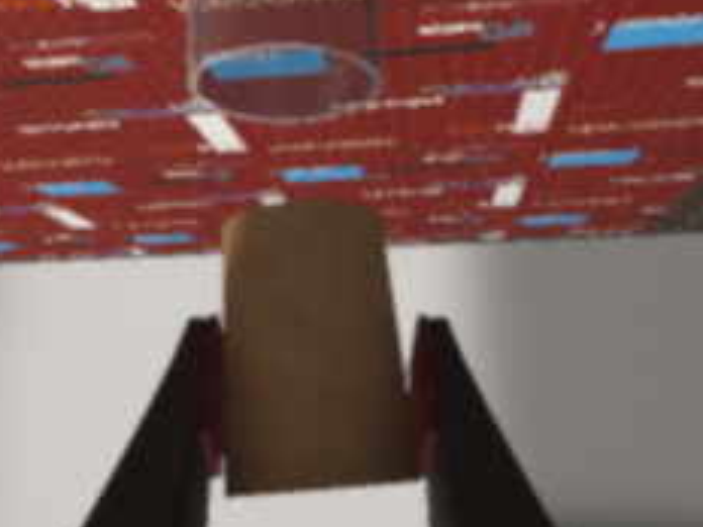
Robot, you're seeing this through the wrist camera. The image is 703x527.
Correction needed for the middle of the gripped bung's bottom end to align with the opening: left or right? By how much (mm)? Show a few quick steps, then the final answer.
Leading end at [302, 228], opening at [285, 87]
Gap along the axis ≈ 21.8 mm
Pushed straight in, it lands at [300, 96]
Its miss has a component of 15.0 px right
Scale that way ≈ 6.26 px/mm
Offset = 15.0 / 6.26 = 2.4 mm
Answer: Left, 2.4 mm

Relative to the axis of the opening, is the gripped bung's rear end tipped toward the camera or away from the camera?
Toward

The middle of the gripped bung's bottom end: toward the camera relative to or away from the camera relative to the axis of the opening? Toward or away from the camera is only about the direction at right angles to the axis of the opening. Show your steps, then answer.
Leading end at [302, 228], opening at [285, 87]
Gap along the axis ≈ 21.8 mm
Pushed straight in, it lands at [300, 96]
Its miss has a component of 8.7 px away from the camera
Scale that way ≈ 2.47 px/mm
Offset = 8.7 / 2.47 = 3.5 mm
Answer: Away

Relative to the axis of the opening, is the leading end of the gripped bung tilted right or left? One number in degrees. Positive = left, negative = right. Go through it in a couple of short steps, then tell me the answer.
Leading end at [302, 228]
30 mm back along its center line: [317, 420]
If it were straight, that would be at [304, 421]
The difference has a component of 12.4 px right
At about 6.68 px/mm, that's 12.4 / 6.68 = 1.9 mm
Its rear end leans asin(1.9 / 30) = 4° that way, so its leading end points left
Answer: 4

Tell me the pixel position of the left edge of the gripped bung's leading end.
[222, 233]

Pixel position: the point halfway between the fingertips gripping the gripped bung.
[318, 341]

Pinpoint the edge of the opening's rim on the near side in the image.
[284, 48]

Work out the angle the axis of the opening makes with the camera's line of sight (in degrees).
67 degrees

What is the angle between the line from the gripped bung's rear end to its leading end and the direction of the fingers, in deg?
22 degrees

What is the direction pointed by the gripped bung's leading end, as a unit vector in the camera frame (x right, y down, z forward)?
[-0.08, -0.96, 0.26]

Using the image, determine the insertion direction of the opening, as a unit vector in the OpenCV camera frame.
[-0.02, -0.99, 0.16]

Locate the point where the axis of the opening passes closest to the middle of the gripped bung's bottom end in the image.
[286, 223]
